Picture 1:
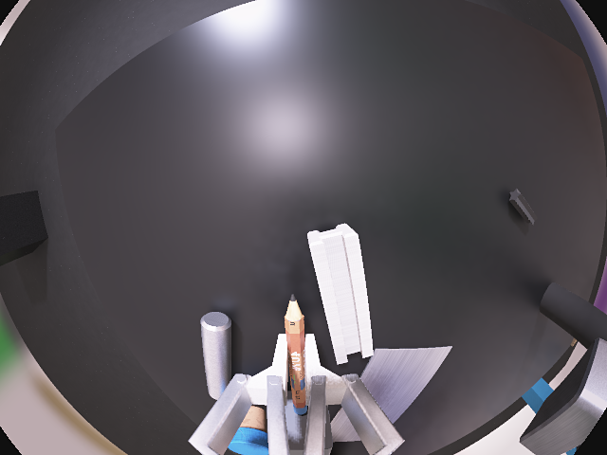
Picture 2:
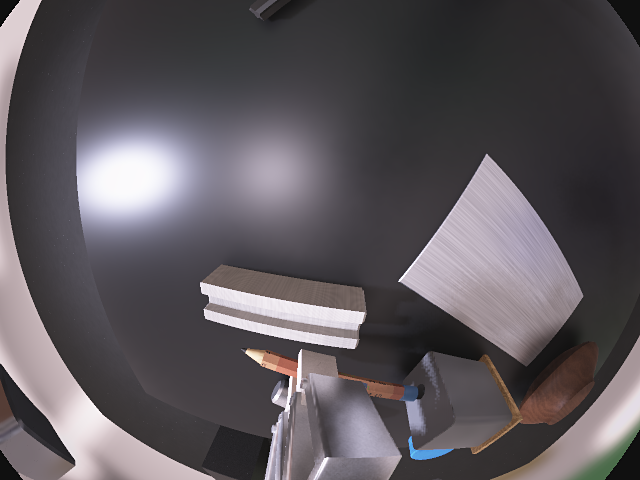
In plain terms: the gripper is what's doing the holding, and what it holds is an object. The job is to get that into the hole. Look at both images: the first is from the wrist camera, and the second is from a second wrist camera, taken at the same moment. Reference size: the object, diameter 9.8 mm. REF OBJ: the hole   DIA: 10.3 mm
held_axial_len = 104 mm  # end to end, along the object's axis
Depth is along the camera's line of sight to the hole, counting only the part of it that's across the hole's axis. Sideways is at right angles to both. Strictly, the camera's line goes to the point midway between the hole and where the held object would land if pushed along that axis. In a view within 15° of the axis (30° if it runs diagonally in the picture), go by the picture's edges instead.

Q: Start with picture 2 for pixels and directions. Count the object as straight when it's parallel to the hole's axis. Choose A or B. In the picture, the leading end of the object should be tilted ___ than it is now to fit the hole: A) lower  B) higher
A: A
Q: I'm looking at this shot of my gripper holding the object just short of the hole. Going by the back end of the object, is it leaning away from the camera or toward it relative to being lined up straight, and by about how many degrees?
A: Away from the camera, 2°
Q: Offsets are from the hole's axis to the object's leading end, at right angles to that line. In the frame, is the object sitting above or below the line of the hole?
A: Below
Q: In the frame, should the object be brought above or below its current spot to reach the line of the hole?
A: Above
